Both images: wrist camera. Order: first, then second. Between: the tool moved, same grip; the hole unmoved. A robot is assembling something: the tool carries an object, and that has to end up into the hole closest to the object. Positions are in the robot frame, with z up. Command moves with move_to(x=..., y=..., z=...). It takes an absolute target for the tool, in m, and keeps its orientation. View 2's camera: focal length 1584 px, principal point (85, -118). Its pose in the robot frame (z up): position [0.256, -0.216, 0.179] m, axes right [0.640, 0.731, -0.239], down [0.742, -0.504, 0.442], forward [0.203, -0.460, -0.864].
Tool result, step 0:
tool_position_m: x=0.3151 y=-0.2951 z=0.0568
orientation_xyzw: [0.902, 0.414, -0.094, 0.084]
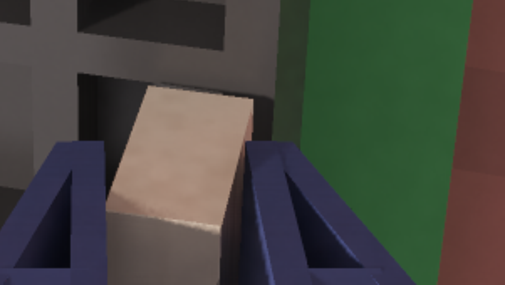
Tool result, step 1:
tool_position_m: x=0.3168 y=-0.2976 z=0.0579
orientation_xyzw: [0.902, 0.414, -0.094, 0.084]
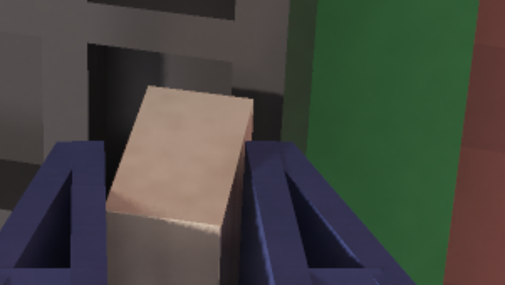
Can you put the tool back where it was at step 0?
move_to(x=0.3151, y=-0.2951, z=0.0568)

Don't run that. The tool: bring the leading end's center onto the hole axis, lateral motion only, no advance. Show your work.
Now at x=0.3168 y=-0.2976 z=0.0579
Move by x=-0.0033 y=-0.0034 z=0.0000
x: 0.3168 - 0.0033 = 0.3135
y: -0.2976 - 0.0034 = -0.3010
z: 0.0579 + 0.0000 = 0.0579
So: move_to(x=0.3135, y=-0.3010, z=0.0579)
